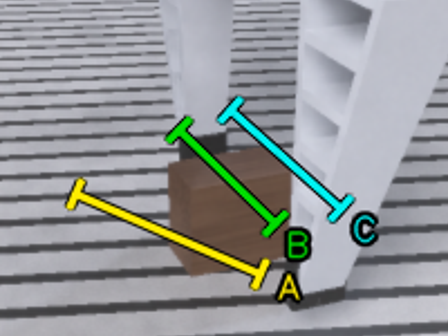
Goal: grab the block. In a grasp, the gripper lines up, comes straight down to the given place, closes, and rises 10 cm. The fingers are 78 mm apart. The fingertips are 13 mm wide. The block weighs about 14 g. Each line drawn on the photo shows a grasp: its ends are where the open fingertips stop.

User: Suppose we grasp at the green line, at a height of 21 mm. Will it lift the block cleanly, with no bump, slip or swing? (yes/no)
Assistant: yes
